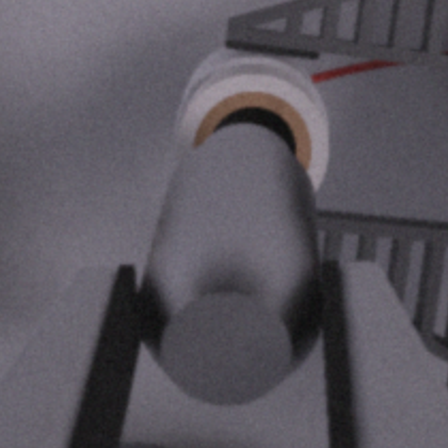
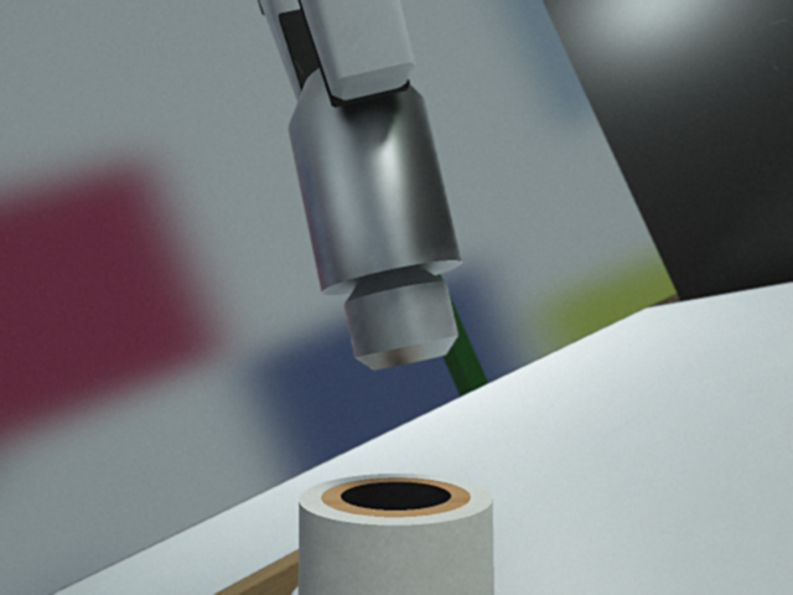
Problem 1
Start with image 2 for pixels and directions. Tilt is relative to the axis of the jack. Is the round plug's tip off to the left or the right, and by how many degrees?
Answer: The right, 12.0°
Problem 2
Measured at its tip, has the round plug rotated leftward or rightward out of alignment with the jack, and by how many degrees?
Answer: Rightward, 12.0°
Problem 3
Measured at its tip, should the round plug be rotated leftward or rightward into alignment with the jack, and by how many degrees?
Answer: Leftward, 12.0°
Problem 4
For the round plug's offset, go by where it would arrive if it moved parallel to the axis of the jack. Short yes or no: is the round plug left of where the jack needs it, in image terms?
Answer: No
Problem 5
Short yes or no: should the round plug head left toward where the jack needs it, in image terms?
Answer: Yes
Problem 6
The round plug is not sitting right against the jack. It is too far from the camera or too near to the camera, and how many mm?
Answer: Too far from the camera, by 2 mm.
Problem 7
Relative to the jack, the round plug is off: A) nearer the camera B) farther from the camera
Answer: B
